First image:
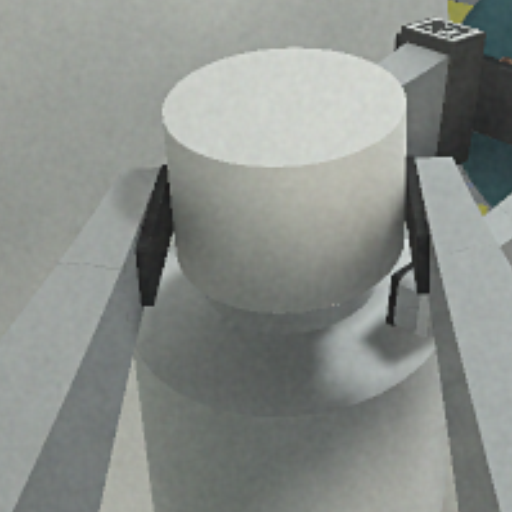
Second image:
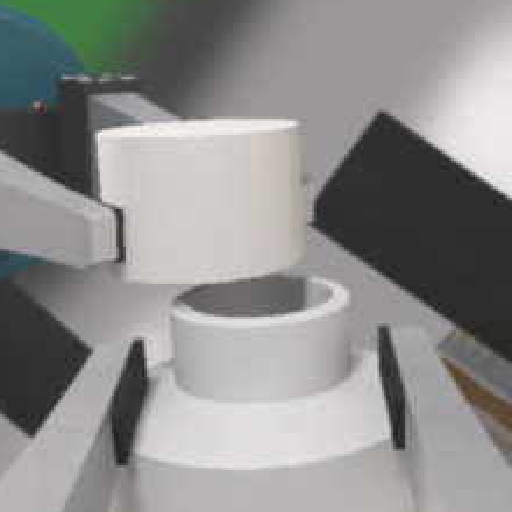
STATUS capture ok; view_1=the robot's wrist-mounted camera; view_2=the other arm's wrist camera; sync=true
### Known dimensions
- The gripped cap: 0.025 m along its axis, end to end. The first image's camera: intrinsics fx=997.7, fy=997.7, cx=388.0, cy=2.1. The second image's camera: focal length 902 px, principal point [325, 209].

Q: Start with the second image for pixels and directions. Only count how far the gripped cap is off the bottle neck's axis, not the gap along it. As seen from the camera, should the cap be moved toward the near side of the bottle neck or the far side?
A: near
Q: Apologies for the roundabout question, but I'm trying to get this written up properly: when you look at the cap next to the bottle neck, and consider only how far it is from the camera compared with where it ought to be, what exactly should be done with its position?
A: Move it closer to the camera
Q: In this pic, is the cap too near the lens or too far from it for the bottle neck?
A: Too far
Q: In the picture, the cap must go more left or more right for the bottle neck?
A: More right
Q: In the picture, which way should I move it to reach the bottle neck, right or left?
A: right
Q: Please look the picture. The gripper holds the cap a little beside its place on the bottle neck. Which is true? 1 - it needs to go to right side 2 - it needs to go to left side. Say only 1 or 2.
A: 1
